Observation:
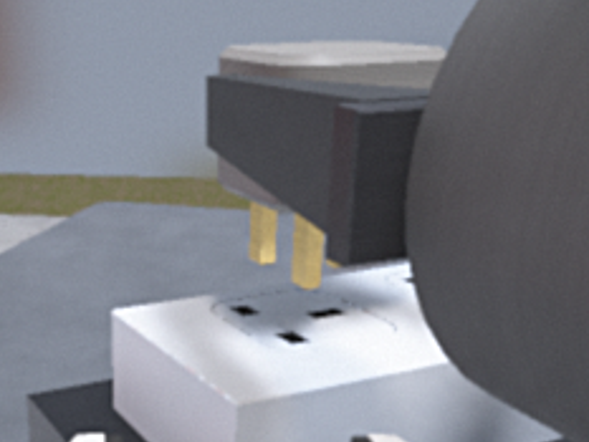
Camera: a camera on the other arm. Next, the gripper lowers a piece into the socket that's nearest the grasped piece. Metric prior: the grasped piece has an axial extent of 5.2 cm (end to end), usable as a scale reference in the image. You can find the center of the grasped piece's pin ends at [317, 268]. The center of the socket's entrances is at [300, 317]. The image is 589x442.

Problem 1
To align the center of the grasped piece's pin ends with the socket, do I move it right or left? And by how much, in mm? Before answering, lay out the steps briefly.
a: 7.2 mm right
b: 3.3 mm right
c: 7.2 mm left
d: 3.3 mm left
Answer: Lower end at [317, 268], socket at [300, 317]
Gap along the axis ≈ 11.4 mm
Pushed straight in, it lands at [314, 312]
Its miss has a component of 13.4 px right
Scale that way ≈ 4.09 px/mm
Offset = 13.4 / 4.09 = 3.3 mm
Answer: d
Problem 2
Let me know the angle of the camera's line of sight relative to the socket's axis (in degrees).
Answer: 71 degrees
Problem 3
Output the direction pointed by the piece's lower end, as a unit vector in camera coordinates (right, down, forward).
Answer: [0.02, 0.92, 0.38]
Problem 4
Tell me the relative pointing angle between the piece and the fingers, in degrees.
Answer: 90 degrees
